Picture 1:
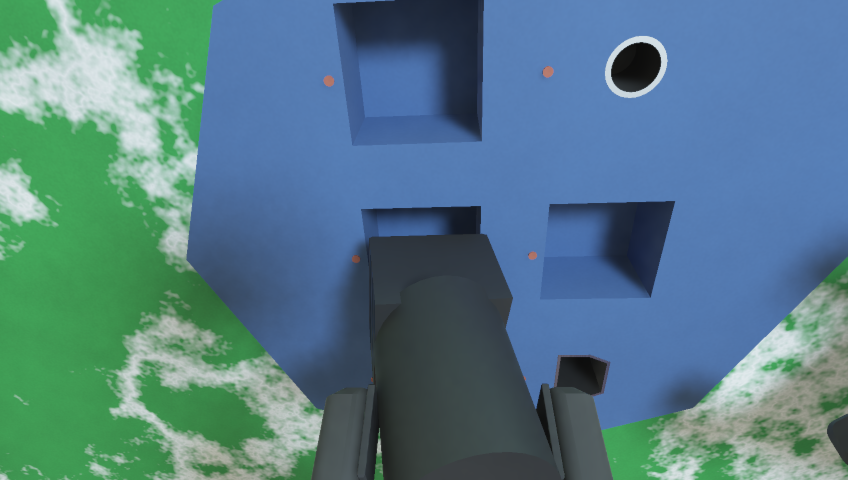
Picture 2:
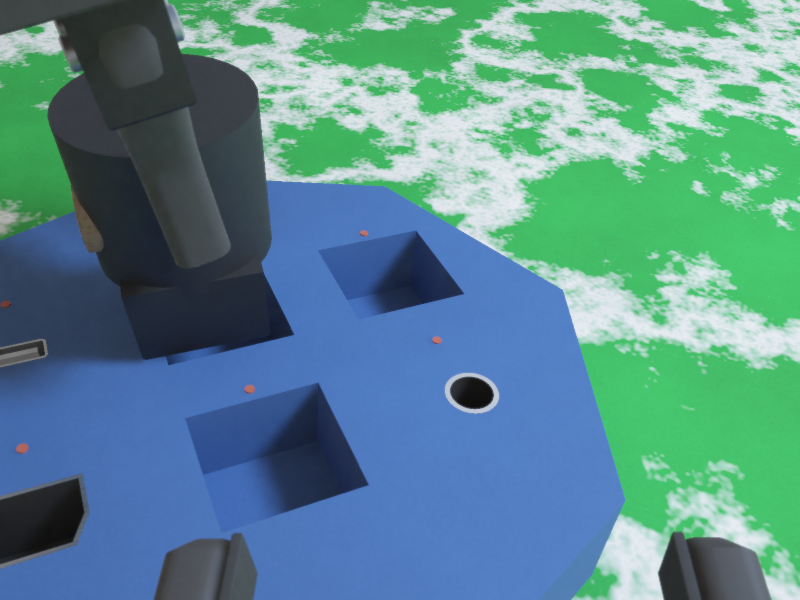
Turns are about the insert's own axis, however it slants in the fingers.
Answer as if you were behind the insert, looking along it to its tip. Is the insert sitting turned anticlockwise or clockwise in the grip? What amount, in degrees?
Clockwise, 7°
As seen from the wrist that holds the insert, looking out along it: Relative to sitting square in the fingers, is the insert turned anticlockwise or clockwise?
Clockwise
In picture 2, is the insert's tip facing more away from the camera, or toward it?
Away
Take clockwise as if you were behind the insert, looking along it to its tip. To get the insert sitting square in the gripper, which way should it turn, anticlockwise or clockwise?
Anticlockwise
